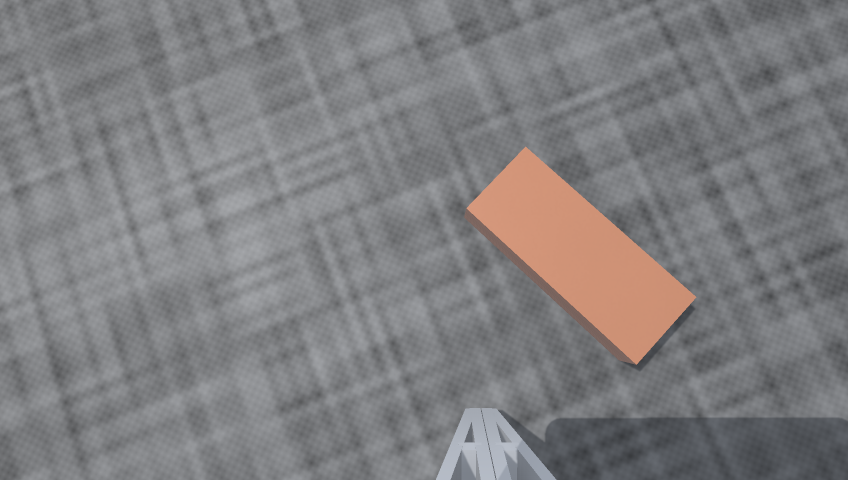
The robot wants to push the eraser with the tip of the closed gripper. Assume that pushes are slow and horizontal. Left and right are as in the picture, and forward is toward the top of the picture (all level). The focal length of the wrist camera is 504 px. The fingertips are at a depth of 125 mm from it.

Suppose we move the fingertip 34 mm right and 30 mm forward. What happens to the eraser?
It slides, and turns counterclockwise by about 20° (seen from above).

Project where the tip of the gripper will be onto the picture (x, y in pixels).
(611, 300)
